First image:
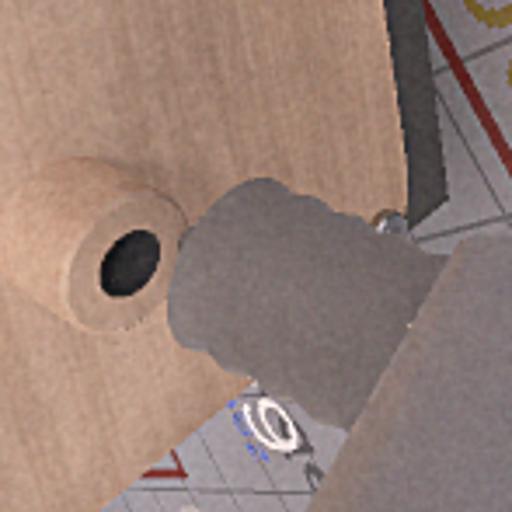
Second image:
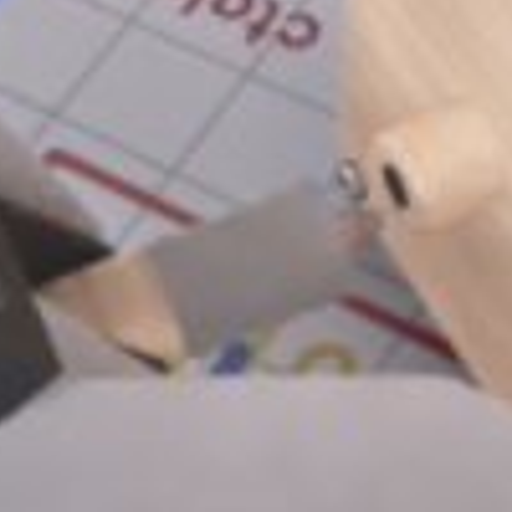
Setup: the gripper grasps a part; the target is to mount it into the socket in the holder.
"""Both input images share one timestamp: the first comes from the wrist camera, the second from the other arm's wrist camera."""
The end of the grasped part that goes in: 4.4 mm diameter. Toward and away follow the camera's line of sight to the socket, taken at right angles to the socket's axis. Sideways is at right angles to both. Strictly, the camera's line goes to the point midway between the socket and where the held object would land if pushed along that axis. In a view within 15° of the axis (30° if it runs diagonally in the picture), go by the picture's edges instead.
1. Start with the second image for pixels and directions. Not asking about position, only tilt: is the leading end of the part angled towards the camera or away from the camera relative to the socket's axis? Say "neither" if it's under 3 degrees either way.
Towards
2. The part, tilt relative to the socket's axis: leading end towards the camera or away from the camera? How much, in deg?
Towards, 8 degrees
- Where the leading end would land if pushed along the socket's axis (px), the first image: (175, 232)
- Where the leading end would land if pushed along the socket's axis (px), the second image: (393, 210)
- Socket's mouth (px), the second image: (395, 186)
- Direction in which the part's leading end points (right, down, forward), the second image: [0.92, -0.38, 0.05]
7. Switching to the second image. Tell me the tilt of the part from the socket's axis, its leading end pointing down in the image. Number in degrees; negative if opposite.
2
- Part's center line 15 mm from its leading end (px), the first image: (341, 315)
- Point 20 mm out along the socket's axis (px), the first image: (313, 373)
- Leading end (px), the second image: (380, 216)
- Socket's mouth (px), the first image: (130, 263)
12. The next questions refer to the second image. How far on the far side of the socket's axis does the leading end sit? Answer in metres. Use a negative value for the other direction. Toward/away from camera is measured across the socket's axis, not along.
0.0033
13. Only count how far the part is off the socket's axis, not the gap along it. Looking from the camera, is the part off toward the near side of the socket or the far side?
Far side
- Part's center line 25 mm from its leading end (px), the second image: (147, 311)
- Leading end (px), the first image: (187, 238)
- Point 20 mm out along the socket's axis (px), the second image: (212, 268)
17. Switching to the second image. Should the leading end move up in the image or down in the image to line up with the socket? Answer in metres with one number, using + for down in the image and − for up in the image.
-0.0021
